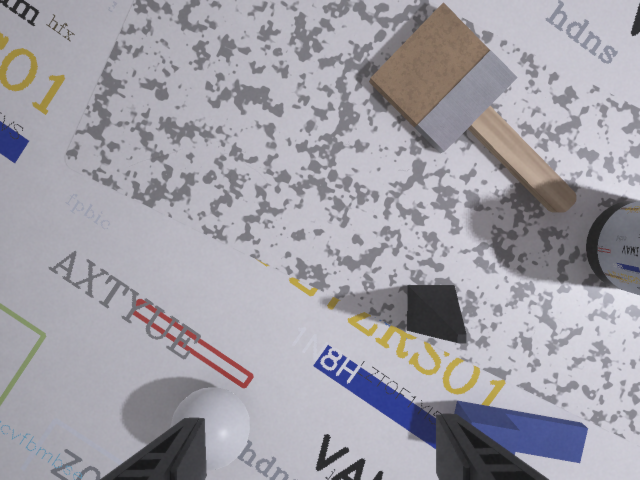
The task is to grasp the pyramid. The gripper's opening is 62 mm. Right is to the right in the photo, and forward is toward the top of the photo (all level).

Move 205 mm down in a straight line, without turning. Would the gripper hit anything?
No.
